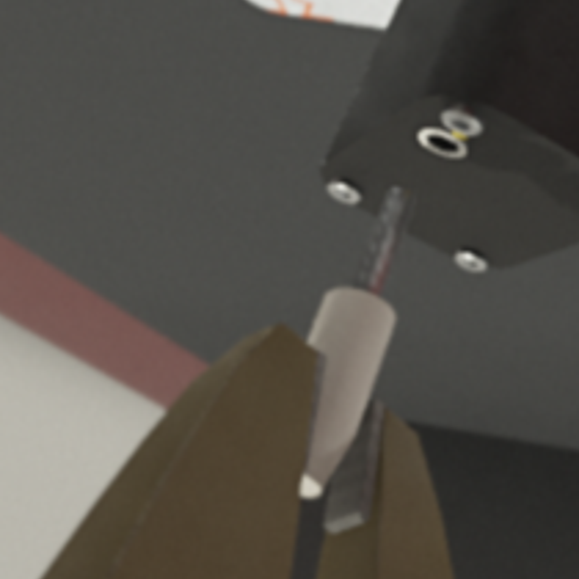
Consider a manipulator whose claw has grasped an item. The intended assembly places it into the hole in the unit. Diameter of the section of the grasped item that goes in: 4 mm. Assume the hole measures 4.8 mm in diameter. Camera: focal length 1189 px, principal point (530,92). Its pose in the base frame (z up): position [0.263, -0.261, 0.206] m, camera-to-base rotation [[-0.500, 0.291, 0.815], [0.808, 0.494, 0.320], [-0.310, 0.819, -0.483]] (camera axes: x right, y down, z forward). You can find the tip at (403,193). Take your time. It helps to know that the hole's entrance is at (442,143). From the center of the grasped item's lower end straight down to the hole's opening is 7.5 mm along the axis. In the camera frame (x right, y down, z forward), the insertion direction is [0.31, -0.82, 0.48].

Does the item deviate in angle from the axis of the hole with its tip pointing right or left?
Left
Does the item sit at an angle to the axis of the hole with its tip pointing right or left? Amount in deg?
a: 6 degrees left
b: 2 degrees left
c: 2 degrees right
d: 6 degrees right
b
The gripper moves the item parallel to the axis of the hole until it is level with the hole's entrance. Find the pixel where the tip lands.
(423,144)
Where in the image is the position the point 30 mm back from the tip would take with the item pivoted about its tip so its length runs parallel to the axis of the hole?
(311,411)
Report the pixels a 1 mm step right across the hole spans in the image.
7.6
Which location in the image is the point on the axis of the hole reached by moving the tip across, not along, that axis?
(422,192)
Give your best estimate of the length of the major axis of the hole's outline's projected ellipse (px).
36 px
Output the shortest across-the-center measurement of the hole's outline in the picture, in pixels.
15 px
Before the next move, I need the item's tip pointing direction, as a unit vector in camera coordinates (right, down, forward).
[0.22, -0.72, 0.66]
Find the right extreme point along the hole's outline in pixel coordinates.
(459,150)
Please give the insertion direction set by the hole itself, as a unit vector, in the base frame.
[0.00, 0.00, -1.00]
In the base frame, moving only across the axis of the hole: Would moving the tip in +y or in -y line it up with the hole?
+y
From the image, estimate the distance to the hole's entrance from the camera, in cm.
15.7 cm
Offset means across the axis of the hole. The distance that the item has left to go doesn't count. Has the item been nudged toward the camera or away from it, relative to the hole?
Away from it
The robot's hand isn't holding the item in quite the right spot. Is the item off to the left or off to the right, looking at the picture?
It's off to the left.
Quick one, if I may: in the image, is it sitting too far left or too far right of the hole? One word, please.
left
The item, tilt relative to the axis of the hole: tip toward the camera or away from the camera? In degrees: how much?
Away, 13 degrees
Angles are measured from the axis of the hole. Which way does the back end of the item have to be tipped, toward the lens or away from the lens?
Away from the lens
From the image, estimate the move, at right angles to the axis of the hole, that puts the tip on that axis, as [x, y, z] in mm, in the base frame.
[-3.3, 1.3, 0.0]
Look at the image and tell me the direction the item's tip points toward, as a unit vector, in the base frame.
[0.22, 0.03, -0.98]
